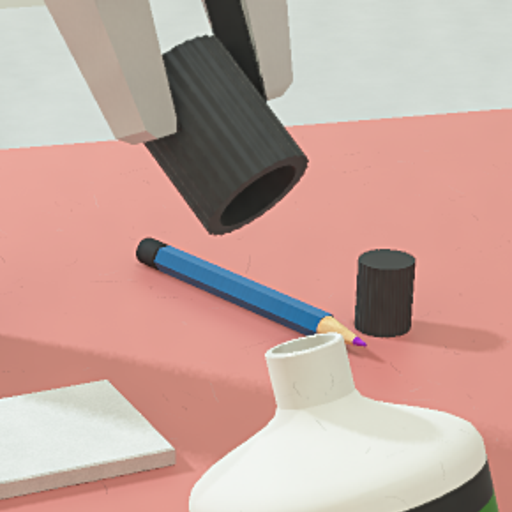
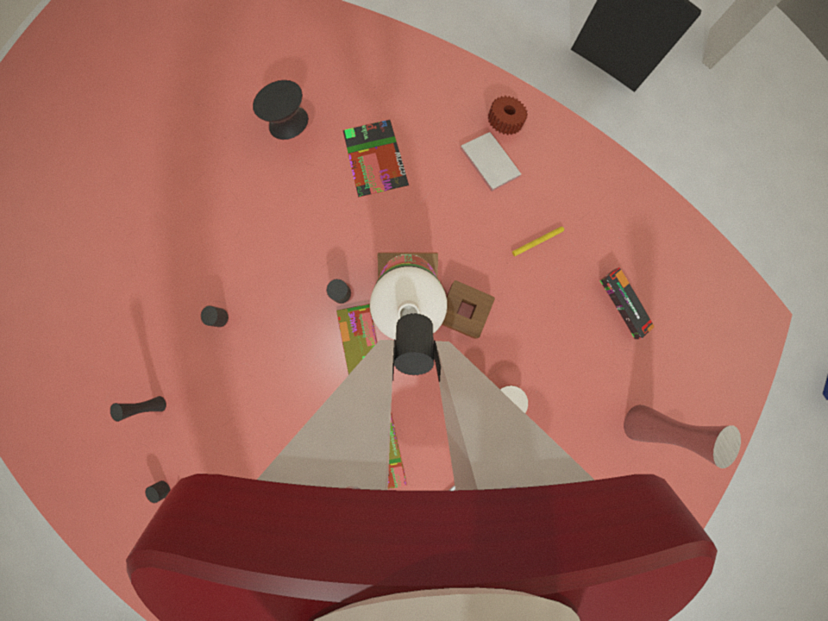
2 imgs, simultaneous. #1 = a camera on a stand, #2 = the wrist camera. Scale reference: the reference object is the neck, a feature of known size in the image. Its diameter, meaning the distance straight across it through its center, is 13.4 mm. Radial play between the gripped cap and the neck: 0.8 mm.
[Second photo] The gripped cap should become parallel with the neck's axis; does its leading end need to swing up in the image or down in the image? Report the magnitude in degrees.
33° down
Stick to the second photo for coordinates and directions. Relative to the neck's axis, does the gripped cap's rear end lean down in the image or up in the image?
down
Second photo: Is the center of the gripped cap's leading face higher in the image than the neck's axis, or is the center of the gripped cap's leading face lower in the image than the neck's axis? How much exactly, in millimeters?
0.5 mm higher
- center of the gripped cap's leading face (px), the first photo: (257, 196)
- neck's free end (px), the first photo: (303, 344)
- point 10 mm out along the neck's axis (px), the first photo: (289, 286)
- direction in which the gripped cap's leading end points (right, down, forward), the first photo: [0.55, 0.81, -0.22]
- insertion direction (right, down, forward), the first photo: [0.26, 0.93, 0.25]
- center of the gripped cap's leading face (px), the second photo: (414, 325)
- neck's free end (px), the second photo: (408, 314)
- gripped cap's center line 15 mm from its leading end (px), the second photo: (414, 347)
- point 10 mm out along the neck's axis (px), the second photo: (408, 318)
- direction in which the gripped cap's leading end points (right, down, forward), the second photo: [0.02, -0.73, 0.68]
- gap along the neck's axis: 26.2 mm
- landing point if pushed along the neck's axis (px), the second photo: (413, 313)
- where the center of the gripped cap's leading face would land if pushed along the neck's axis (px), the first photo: (294, 349)
